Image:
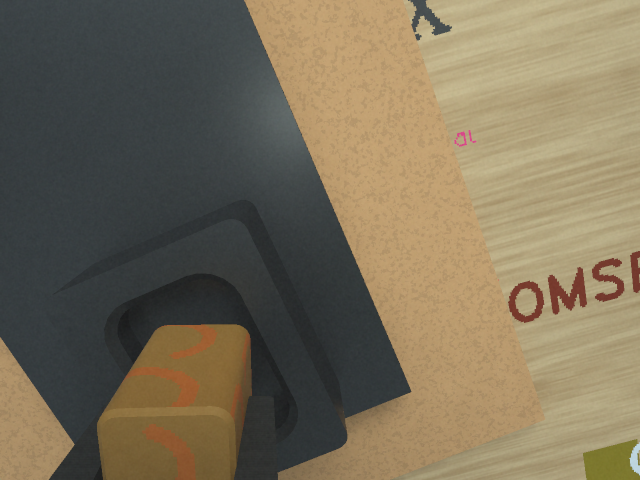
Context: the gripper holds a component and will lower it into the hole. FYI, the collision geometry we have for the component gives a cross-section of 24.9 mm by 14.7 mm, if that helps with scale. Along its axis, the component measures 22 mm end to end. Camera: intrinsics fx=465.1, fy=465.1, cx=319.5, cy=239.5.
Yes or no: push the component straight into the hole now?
No. Twist the component 24° counterclockwise, as seen from its rear end. Move the component 2 mm towards the camera. Then slide it straight in.
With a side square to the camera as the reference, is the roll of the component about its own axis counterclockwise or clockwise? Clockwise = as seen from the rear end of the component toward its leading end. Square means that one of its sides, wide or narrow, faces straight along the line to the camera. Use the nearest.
Counterclockwise
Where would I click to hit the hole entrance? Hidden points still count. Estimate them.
(204, 376)
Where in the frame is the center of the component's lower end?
(205, 395)
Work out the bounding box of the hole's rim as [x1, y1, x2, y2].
[101, 272, 298, 469]
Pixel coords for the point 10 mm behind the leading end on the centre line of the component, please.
(192, 437)
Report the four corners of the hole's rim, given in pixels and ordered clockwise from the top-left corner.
(101, 322), (218, 272), (298, 426), (192, 469)
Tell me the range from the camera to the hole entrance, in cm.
7.9 cm
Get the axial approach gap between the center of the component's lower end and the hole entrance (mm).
1
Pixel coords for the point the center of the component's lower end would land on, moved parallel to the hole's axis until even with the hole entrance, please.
(206, 390)
